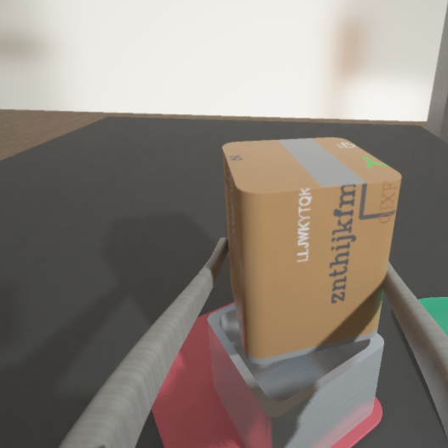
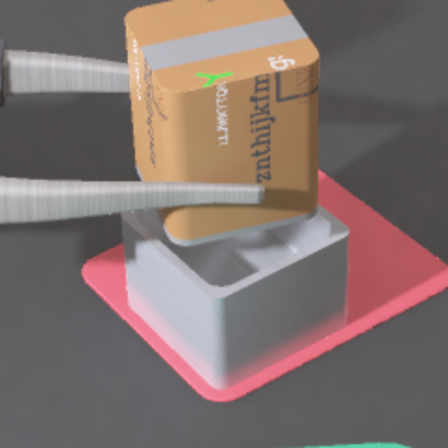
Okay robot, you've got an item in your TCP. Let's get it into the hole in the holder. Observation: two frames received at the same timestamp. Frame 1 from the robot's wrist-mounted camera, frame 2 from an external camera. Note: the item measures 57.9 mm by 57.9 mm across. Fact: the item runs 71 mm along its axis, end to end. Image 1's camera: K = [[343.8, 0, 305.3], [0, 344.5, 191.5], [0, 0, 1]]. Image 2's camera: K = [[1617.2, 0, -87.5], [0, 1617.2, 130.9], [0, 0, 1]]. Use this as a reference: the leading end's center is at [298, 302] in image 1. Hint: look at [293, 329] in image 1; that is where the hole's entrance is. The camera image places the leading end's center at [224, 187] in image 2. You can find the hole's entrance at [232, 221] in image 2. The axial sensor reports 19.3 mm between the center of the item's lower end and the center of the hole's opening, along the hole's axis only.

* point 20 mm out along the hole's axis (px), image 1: [294, 297]
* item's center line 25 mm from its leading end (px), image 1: [300, 257]
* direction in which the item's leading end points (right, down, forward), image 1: [-0.04, 0.92, 0.40]
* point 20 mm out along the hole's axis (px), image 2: [231, 182]
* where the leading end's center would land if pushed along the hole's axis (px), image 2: [225, 225]
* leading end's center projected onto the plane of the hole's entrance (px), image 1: [297, 333]

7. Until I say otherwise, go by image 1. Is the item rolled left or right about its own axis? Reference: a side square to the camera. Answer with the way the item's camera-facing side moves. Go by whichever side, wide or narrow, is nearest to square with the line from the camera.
right

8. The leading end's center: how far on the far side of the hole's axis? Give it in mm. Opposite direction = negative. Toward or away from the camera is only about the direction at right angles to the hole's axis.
-3

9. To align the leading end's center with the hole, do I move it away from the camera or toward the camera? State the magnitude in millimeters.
away, 3 mm

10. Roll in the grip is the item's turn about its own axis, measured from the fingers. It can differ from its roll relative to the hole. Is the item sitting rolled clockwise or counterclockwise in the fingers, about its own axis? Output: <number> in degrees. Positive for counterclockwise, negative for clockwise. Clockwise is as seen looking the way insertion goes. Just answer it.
18

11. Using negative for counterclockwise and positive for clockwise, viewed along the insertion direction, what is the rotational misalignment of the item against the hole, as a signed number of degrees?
+19°

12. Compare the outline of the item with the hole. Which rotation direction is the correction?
Counterclockwise

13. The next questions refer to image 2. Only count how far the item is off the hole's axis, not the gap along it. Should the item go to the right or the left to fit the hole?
It should go to the right.

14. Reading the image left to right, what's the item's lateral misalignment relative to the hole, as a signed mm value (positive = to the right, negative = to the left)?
-3 mm

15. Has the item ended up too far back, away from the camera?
No

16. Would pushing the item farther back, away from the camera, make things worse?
No
